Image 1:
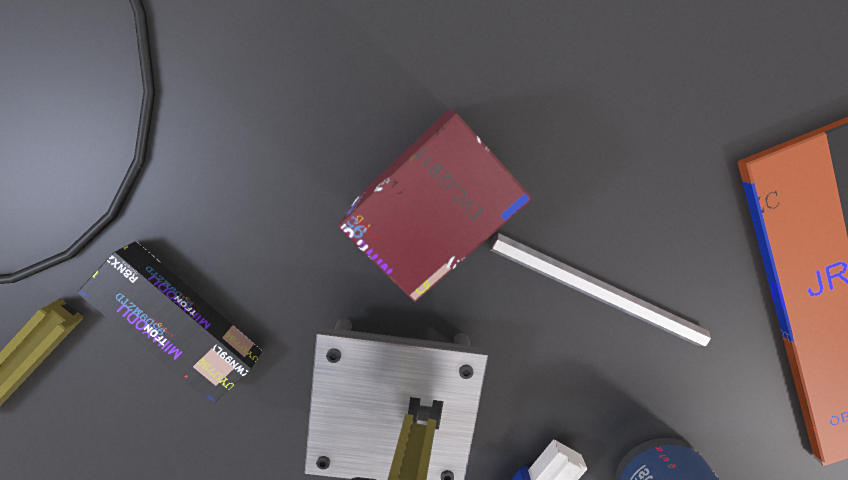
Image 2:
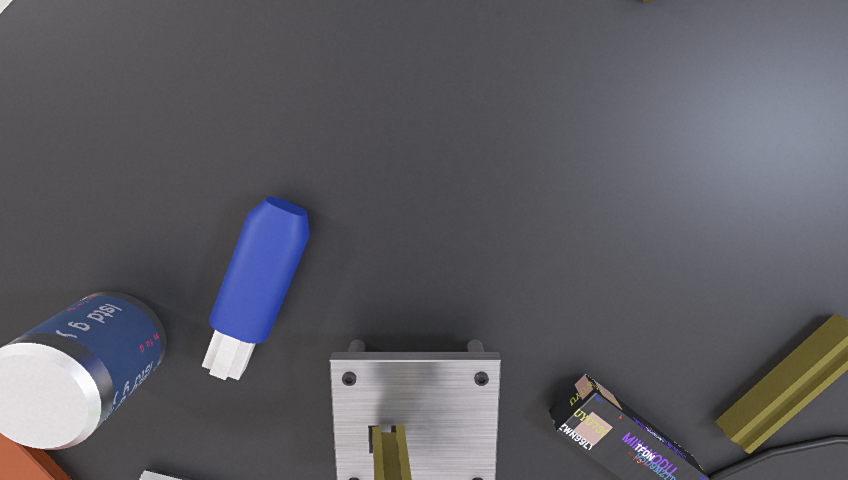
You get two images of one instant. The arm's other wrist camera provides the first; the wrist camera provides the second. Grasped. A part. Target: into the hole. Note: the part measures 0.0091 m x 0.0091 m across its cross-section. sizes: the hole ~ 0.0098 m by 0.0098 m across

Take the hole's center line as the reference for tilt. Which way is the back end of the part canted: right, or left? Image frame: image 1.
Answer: It's canted left.
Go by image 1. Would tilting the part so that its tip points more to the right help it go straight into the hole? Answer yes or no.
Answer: no
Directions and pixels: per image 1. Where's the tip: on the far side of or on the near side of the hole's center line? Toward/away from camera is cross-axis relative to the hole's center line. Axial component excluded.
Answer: Far side
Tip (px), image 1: (419, 429)
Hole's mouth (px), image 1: (424, 413)
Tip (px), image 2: (388, 438)
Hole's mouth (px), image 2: (385, 439)
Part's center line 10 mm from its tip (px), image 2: (390, 461)
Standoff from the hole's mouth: 0.0034 m
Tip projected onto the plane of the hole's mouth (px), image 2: (389, 430)
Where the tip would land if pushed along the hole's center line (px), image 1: (419, 421)
